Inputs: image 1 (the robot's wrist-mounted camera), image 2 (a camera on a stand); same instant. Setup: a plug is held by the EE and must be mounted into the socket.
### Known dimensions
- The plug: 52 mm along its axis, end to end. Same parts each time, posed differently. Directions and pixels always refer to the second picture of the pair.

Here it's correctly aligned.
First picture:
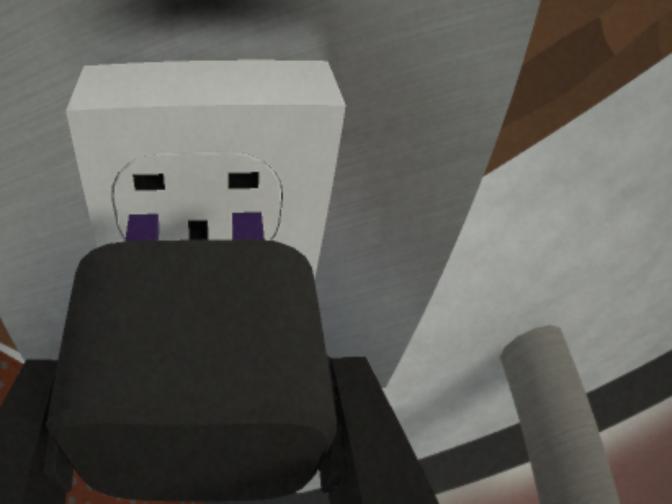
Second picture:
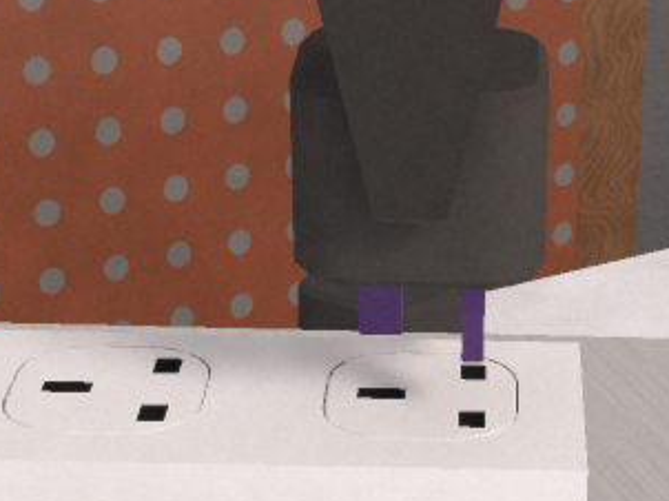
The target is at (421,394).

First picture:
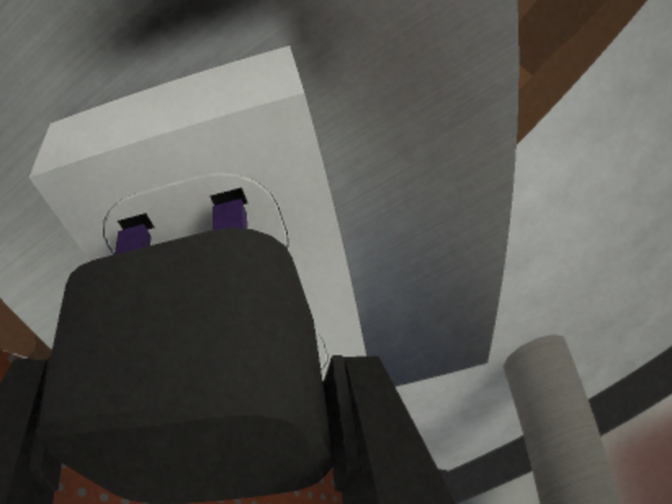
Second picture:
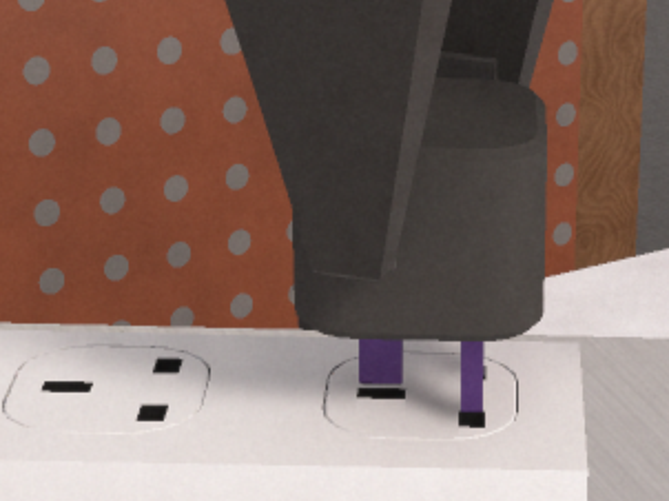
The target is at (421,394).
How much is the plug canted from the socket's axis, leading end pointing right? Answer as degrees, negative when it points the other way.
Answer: 0

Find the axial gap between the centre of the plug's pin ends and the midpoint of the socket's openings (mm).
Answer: 2.4 mm

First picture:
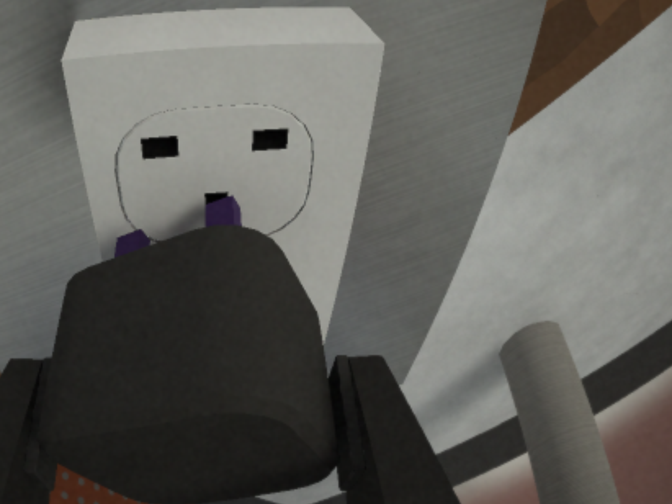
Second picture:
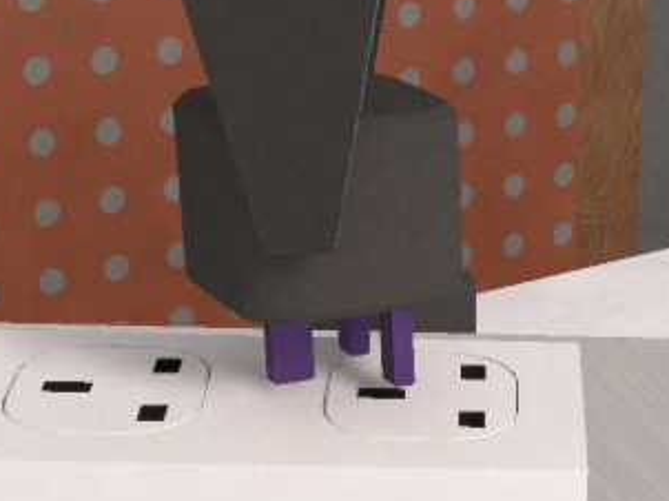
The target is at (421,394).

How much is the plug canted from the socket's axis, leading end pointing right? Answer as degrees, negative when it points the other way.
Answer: +2

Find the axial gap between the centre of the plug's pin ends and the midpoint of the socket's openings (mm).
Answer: 1.6 mm

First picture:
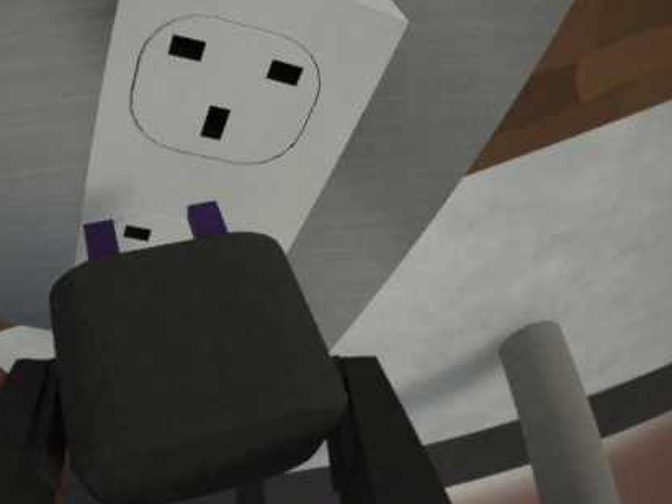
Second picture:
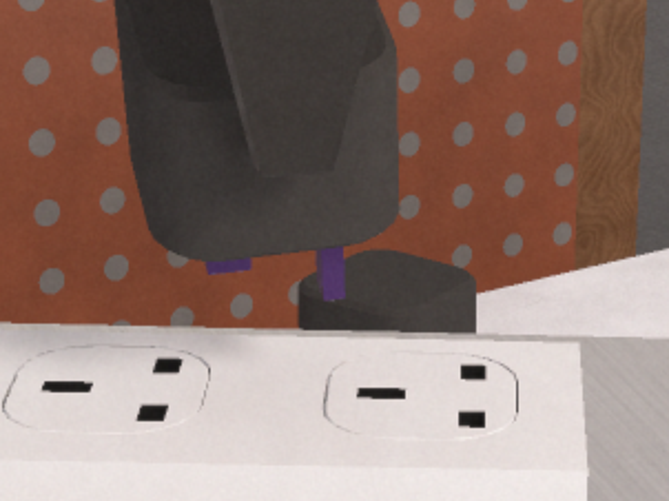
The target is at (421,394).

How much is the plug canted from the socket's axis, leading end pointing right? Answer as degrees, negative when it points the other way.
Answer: +1

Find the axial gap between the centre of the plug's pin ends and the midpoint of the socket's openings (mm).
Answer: 21.9 mm

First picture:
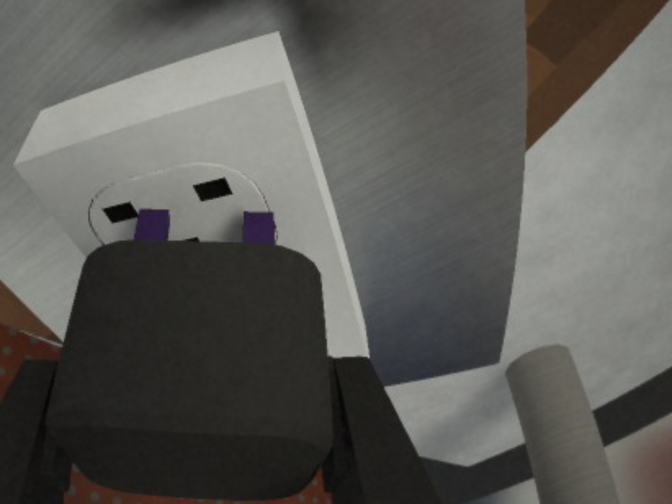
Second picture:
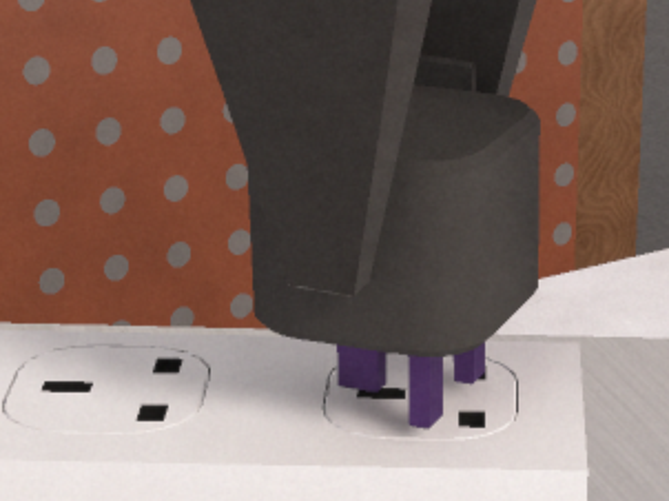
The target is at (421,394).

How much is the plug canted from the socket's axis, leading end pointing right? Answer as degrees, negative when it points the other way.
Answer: +1

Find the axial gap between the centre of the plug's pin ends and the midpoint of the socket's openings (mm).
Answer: 2.3 mm

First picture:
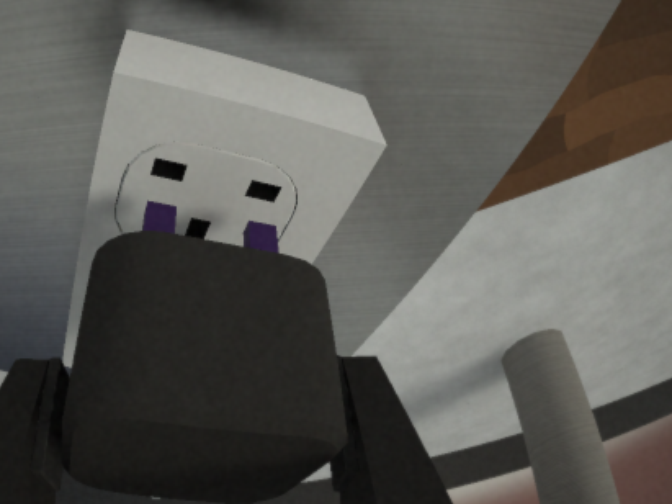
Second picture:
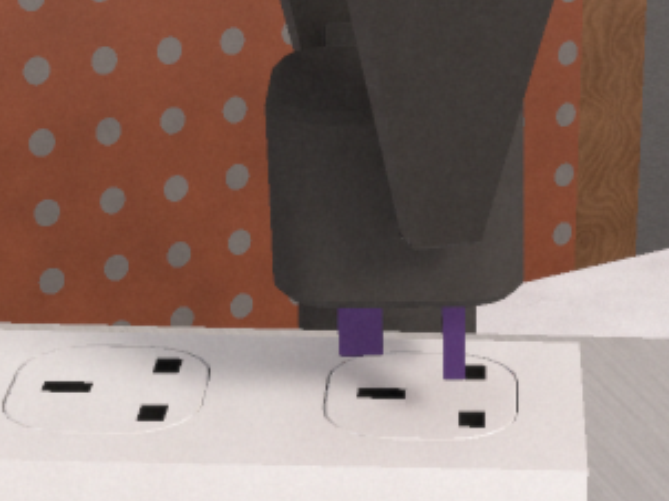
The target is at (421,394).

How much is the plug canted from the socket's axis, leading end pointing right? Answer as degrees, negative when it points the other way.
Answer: +1

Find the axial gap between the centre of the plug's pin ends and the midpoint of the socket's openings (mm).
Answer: 8.2 mm
